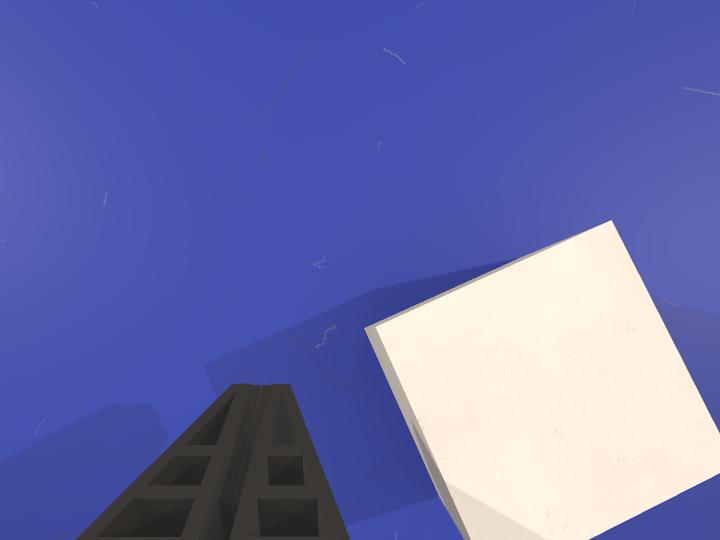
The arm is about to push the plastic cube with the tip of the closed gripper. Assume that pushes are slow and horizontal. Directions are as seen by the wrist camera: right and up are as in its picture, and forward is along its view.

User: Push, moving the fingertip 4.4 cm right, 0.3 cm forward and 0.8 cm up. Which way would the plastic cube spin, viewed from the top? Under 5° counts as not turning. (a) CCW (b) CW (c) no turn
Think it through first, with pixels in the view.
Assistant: The push goes from (262, 408) to (453, 369).
In the view, it goes mostly right.
The center of mass is at (510, 382). Projected to the push's height, it's at (542, 391).
The push's line passes above the center of mass.
Pushing right, above the center of mass, turns it clockwise.
Answer: b
